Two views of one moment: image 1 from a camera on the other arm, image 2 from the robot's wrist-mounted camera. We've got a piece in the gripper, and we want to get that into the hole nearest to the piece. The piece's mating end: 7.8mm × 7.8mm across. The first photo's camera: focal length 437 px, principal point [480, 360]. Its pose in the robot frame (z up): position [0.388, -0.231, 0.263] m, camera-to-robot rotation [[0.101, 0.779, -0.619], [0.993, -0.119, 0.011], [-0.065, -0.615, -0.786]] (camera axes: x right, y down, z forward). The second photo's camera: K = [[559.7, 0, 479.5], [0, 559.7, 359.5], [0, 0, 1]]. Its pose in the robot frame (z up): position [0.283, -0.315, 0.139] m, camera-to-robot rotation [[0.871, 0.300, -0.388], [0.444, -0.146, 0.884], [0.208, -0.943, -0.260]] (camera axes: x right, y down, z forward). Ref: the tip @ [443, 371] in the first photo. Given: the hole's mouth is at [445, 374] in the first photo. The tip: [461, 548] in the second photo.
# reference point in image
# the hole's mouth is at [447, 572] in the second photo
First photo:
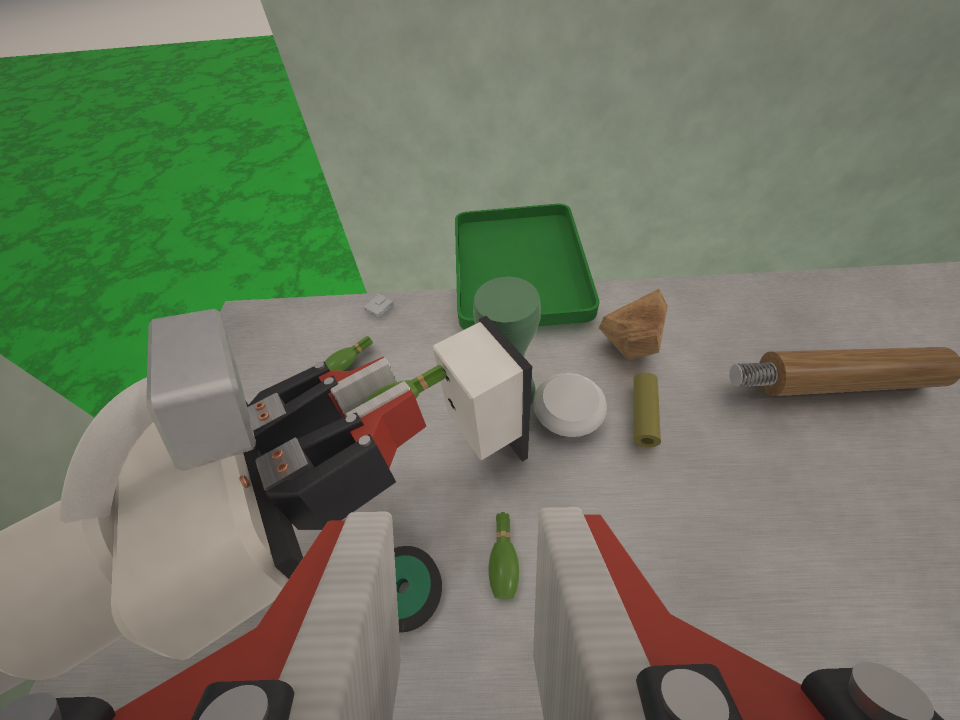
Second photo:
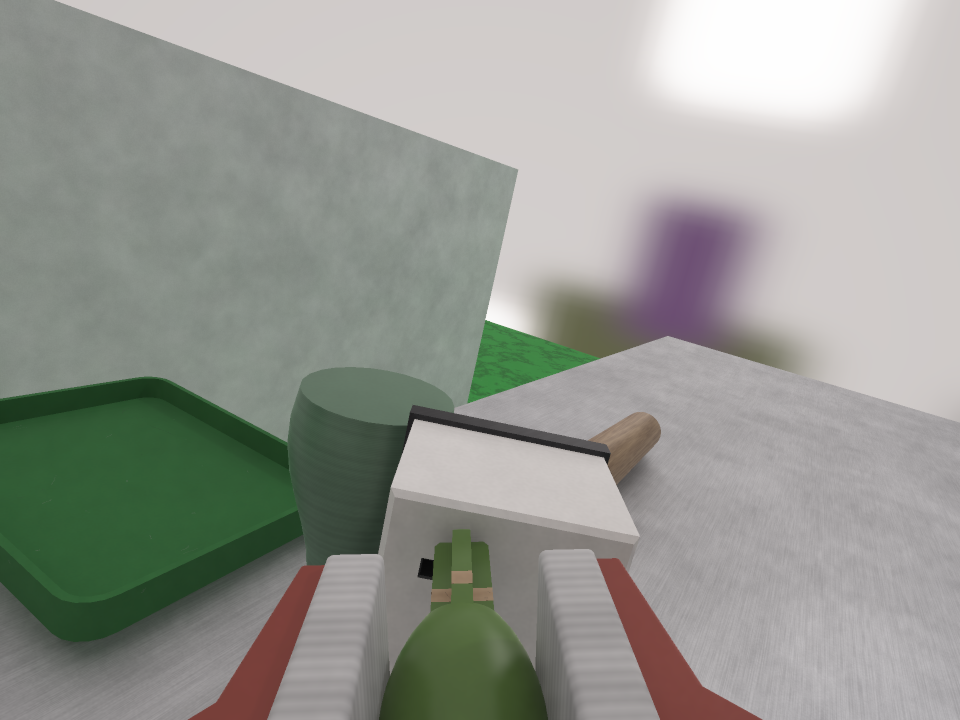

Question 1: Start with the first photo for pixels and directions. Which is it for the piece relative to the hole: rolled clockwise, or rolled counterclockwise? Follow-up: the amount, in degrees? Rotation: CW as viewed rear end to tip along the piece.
12 degrees counterclockwise

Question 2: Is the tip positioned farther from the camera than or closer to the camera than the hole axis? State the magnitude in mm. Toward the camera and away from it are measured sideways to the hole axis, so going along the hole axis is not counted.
5 mm closer

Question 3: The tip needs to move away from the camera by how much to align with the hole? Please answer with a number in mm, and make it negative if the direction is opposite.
5

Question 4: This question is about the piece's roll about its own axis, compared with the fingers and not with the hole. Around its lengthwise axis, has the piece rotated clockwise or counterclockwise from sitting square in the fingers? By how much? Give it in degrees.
0 degrees

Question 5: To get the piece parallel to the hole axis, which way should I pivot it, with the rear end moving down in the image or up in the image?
up

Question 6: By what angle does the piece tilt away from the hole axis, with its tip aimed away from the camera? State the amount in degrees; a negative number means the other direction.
2
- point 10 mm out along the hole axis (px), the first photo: [428, 383]
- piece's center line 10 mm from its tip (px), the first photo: [425, 380]
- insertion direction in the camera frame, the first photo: [0.85, -0.45, 0.28]
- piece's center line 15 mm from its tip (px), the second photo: [462, 620]
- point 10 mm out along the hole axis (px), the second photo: [442, 619]
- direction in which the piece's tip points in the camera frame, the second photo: [-0.04, -0.26, 0.97]
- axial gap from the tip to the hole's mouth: 1 mm
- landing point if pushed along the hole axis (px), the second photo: [462, 543]
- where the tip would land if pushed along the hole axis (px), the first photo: [445, 369]

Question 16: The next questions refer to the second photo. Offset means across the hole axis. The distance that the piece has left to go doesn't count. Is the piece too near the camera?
Yes

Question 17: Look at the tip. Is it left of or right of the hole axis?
right
